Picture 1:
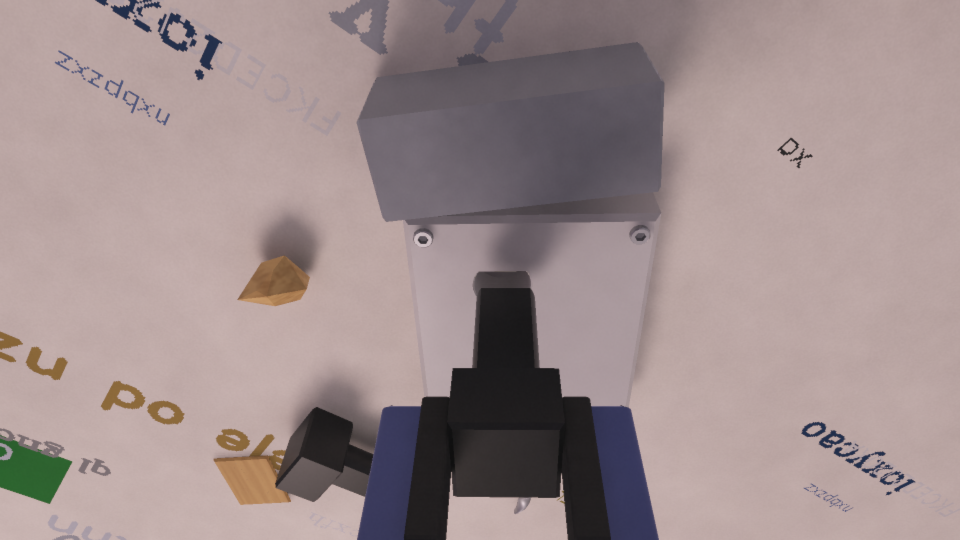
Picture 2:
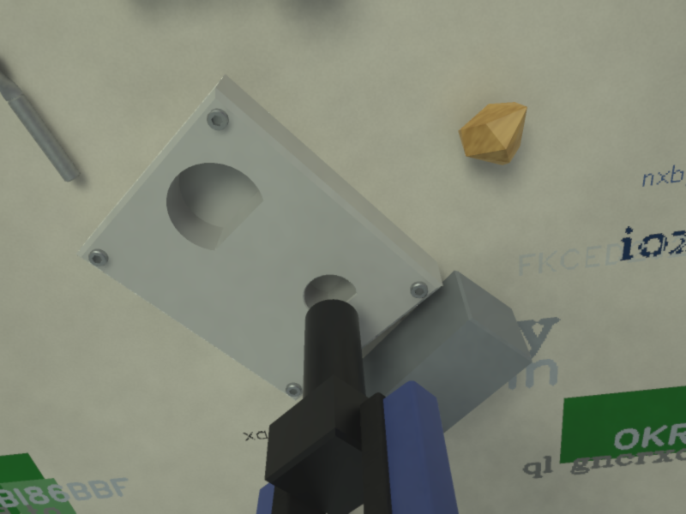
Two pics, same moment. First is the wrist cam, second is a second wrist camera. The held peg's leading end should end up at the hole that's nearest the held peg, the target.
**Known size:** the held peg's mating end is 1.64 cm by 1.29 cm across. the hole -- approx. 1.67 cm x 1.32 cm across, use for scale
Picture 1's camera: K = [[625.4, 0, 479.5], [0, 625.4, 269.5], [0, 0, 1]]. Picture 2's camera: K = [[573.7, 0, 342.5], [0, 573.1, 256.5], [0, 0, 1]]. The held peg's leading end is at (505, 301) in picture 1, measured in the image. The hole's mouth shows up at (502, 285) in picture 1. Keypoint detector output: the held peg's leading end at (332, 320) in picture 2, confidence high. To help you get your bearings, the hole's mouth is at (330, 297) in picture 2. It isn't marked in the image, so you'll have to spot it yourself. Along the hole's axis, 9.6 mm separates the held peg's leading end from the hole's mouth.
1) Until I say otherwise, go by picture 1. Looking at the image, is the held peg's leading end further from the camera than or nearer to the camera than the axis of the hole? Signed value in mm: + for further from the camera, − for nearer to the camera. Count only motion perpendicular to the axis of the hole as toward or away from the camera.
-1.8
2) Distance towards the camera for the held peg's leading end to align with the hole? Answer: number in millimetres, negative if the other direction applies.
-1.8
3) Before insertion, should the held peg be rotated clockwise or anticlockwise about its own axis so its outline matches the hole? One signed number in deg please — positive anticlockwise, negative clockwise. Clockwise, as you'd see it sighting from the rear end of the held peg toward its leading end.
0
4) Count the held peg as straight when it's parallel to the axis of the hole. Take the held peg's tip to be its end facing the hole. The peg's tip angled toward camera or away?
away
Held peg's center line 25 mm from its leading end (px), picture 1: (505, 362)
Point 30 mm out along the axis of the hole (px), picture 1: (503, 358)
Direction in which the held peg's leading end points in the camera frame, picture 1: [0.03, -0.56, 0.83]
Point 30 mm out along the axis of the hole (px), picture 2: (327, 361)
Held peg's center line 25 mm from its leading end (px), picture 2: (334, 380)
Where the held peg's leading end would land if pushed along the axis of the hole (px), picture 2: (332, 302)
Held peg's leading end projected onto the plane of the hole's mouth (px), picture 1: (505, 280)
